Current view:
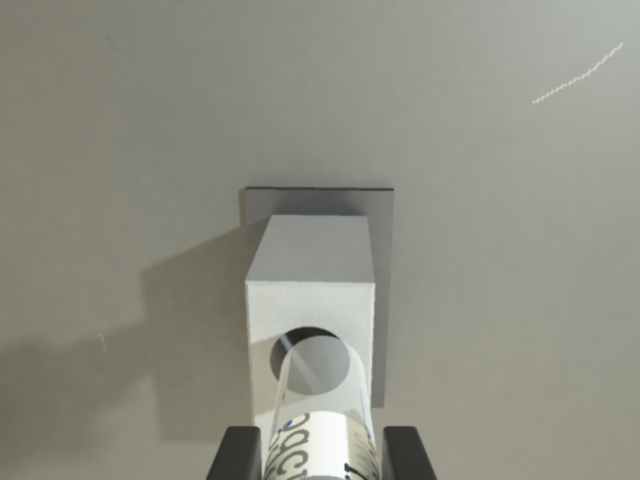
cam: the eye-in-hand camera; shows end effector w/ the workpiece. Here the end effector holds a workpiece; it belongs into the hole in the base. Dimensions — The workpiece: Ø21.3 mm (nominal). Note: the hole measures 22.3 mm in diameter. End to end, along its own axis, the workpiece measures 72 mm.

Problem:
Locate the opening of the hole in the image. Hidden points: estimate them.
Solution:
(309, 361)
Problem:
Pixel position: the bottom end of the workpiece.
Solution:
(322, 372)
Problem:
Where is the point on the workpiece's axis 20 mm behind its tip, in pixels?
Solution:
(322, 415)
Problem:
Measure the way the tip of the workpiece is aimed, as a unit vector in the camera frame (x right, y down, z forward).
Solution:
[0.00, -0.22, 0.97]
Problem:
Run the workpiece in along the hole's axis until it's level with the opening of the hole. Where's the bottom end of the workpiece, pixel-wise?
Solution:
(323, 354)
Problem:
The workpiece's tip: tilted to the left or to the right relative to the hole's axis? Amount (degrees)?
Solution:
2 deg left
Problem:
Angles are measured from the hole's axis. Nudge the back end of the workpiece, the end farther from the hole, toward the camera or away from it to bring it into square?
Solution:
Away from it
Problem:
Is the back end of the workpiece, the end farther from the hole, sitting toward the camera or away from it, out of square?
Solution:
Toward the camera
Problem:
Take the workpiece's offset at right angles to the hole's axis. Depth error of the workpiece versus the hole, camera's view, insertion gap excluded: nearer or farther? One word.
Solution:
nearer
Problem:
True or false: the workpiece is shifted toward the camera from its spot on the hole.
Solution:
True
